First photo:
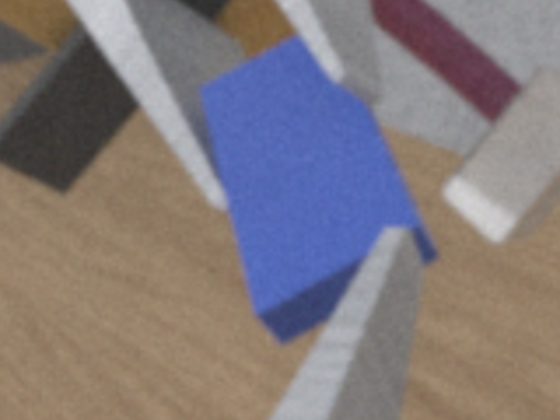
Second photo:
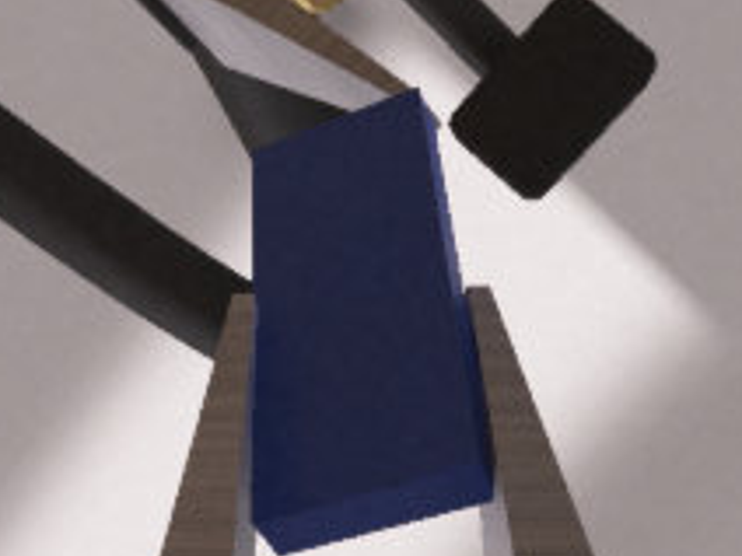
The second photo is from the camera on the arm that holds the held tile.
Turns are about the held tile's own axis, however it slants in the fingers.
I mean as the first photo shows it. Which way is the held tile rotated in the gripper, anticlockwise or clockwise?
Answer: clockwise
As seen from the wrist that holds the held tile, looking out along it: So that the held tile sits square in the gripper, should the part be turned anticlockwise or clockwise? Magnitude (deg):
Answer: clockwise, 21°
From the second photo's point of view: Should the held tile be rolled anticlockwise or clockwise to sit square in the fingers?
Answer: clockwise
